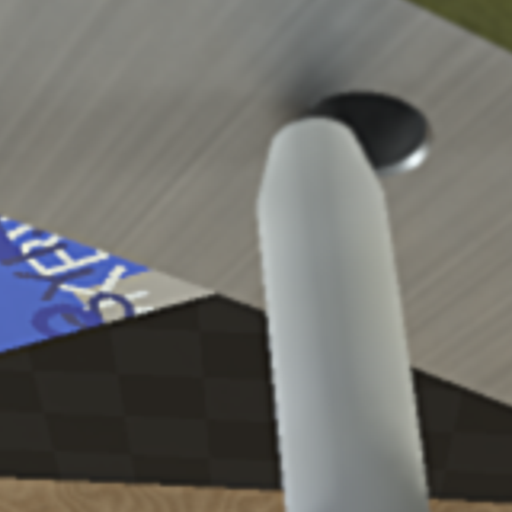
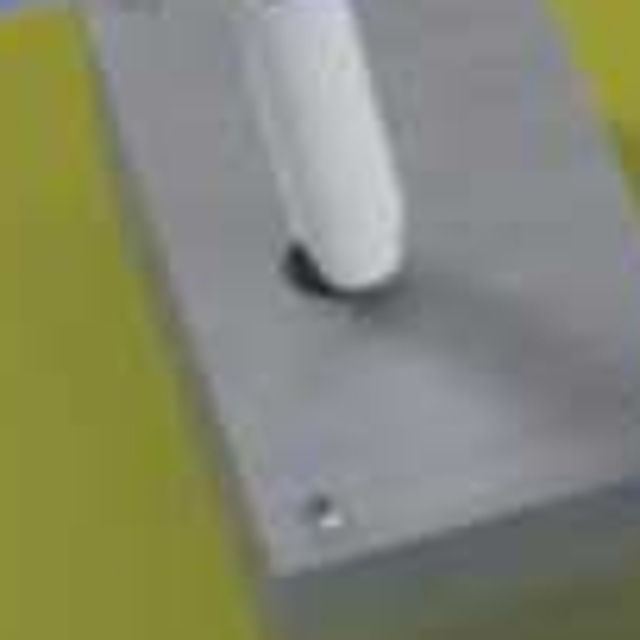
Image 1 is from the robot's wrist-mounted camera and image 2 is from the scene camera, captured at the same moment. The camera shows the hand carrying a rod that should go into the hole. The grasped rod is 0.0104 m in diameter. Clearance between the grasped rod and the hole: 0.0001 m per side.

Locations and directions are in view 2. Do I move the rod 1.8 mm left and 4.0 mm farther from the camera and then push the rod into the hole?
No. Tilt the rod's back end 5° right and 5° closer to the camera, pivoting on its tip. Then make that move, and push it straight in.
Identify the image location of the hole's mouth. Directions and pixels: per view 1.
(363, 136)
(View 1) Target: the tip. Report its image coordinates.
(313, 145)
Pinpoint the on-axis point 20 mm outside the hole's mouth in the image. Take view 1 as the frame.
(359, 331)
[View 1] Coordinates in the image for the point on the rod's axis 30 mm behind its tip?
(351, 457)
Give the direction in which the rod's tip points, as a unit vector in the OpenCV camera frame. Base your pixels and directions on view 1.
[-0.05, -0.92, 0.39]
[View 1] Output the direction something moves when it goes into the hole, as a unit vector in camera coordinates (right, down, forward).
[0.08, -0.92, 0.37]
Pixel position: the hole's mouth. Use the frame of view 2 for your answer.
(340, 255)
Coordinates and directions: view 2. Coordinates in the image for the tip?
(361, 264)
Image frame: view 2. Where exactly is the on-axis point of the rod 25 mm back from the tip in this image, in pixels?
(303, 57)
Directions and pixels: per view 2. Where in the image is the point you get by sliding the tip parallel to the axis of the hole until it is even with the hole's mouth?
(363, 281)
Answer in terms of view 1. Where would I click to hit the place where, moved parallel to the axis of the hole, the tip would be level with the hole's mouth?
(314, 125)
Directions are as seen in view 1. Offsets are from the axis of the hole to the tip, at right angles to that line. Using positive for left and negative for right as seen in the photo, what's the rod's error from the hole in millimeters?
+4.3 mm
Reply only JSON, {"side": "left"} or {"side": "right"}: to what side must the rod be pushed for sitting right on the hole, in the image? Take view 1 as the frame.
{"side": "right"}
